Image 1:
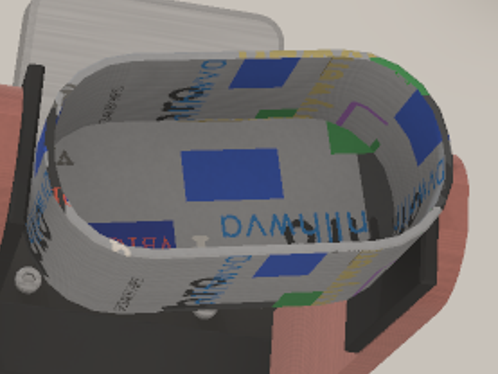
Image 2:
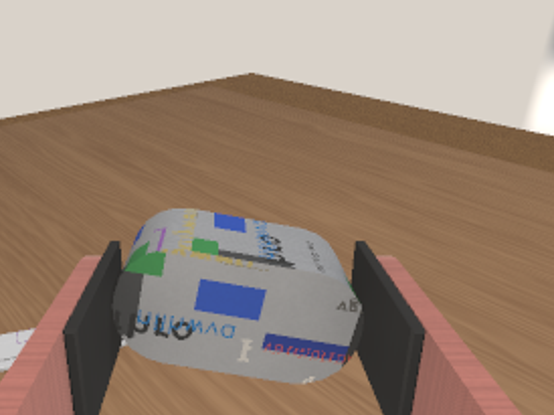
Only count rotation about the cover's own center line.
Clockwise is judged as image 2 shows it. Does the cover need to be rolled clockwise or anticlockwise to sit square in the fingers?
anticlockwise
